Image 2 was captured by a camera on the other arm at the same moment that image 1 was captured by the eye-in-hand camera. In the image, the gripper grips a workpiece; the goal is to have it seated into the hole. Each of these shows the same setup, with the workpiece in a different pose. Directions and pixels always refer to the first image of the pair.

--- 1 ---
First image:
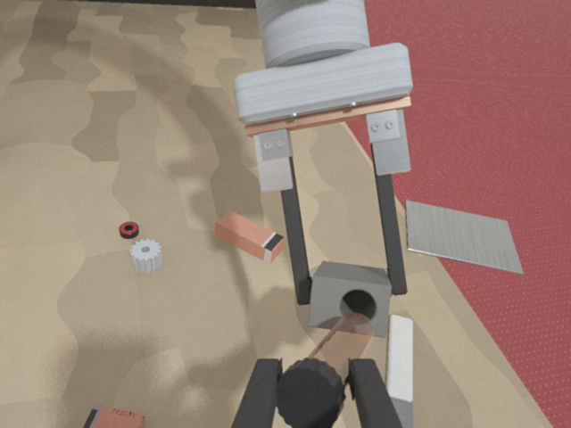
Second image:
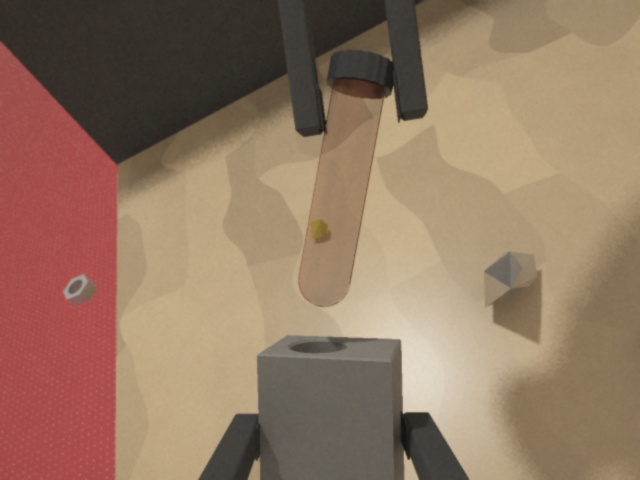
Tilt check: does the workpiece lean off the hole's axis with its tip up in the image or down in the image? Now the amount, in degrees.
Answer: 1.9 degrees up
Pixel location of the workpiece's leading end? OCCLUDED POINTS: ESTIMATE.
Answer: (358, 326)
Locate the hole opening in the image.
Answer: (357, 307)
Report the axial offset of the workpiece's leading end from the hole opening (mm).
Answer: 12.3

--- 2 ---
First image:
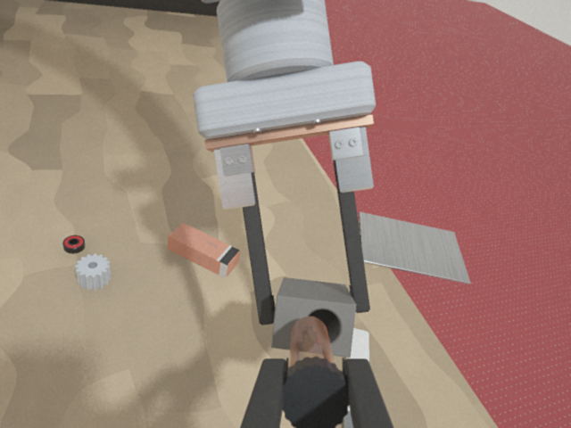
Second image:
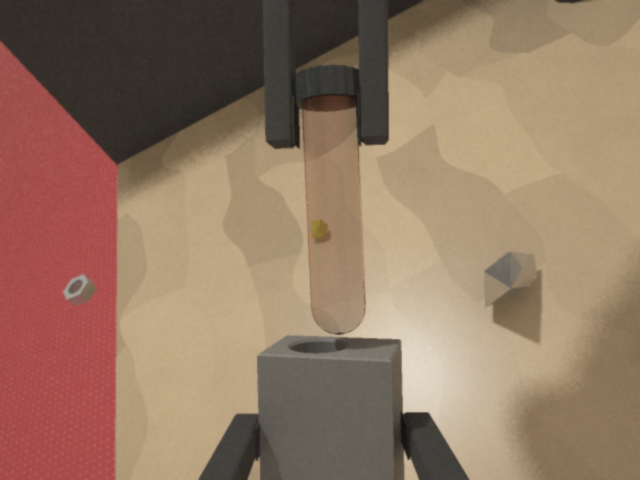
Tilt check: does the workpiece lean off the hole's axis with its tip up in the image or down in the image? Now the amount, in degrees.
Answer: 0.0 degrees
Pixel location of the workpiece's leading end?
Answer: (309, 330)
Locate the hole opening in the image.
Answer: (322, 327)
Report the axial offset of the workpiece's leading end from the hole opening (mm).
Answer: 4.0

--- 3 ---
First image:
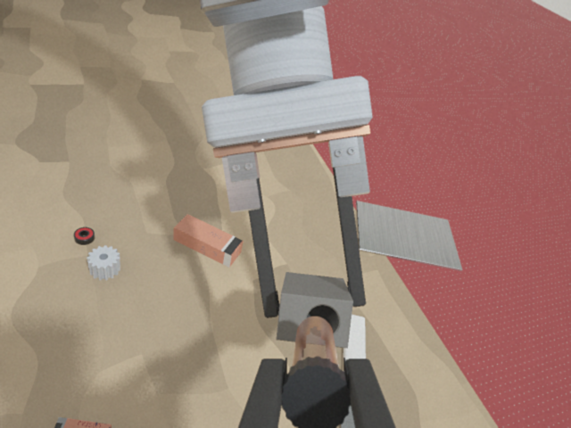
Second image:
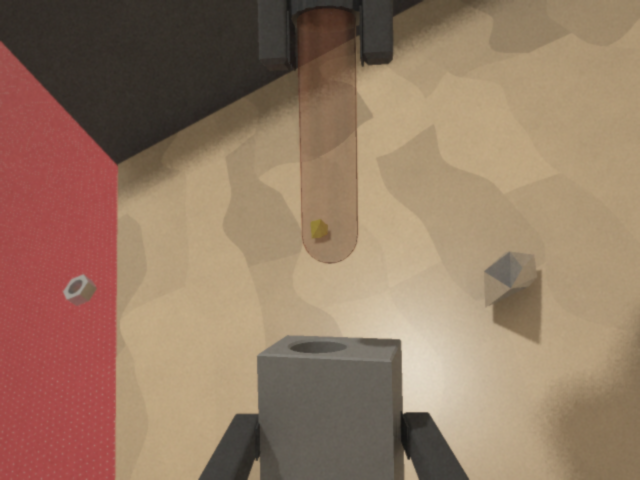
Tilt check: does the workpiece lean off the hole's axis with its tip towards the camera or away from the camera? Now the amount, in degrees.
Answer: 3.0 degrees away
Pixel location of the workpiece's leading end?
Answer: (314, 330)
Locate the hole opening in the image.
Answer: (322, 321)
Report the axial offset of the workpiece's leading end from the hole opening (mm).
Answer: 28.3

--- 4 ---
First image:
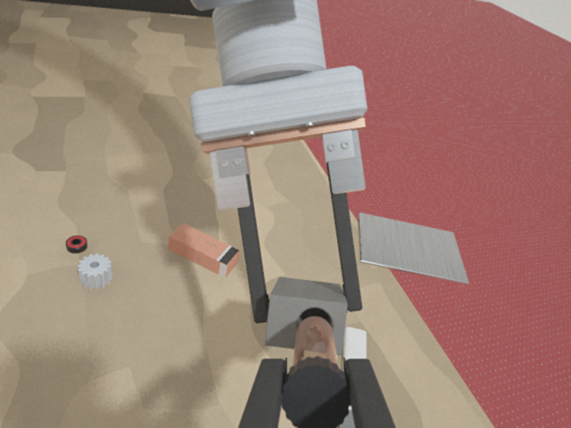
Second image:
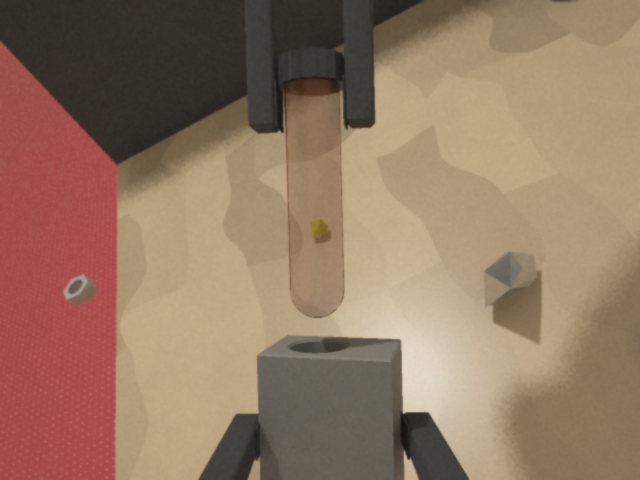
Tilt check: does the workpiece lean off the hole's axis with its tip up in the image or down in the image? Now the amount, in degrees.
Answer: 0.0 degrees
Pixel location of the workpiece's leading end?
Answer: (314, 330)
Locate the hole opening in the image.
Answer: (314, 325)
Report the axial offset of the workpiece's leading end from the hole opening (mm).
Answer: 9.6

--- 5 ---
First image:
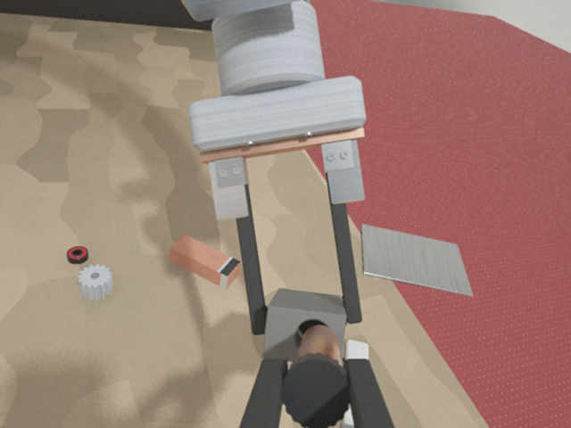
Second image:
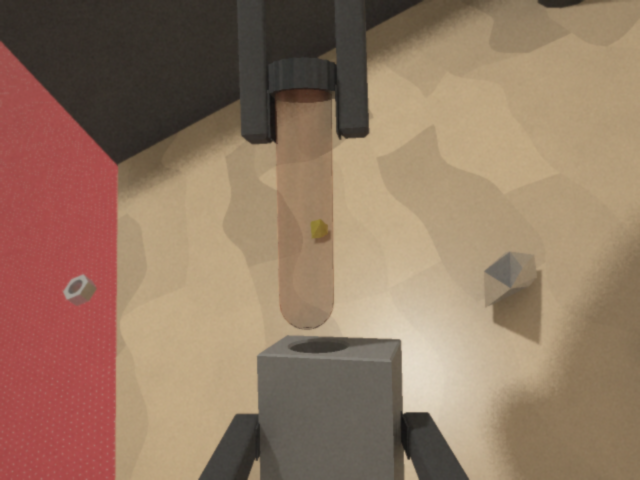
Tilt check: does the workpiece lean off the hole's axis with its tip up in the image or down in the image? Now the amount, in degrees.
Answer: 3.0 degrees down
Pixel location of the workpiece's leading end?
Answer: (320, 340)
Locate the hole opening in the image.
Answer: (313, 337)
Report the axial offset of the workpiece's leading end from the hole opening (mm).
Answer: 5.8
